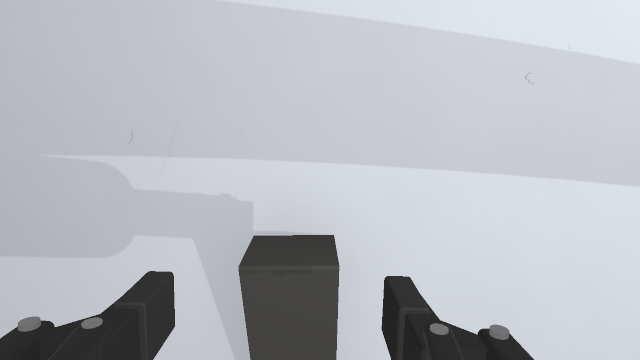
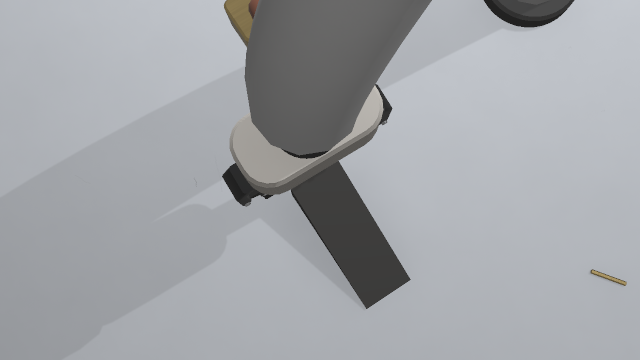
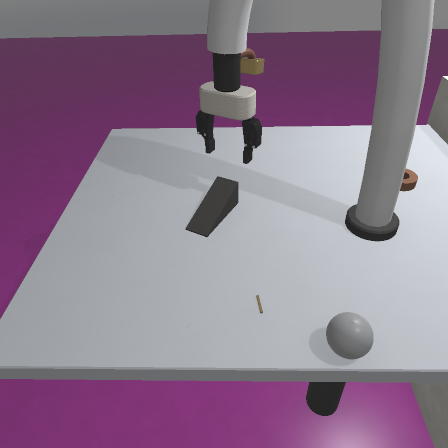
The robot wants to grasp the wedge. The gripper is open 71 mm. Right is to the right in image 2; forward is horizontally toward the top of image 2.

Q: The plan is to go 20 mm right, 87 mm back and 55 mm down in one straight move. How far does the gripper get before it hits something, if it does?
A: All the way
